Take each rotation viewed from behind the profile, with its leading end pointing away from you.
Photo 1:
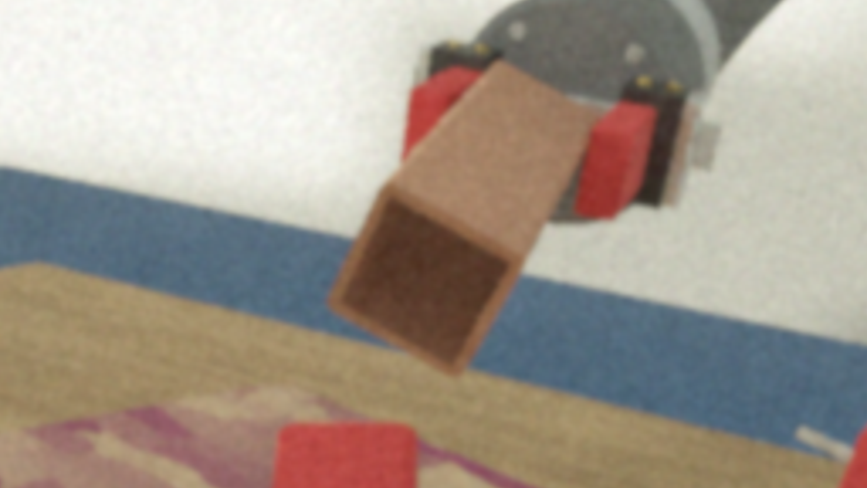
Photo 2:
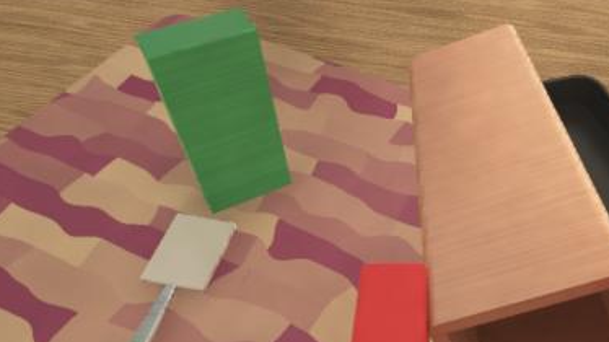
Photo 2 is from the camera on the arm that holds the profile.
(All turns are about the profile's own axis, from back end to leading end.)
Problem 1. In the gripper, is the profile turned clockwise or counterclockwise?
counterclockwise
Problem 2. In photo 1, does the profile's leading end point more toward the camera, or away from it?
toward
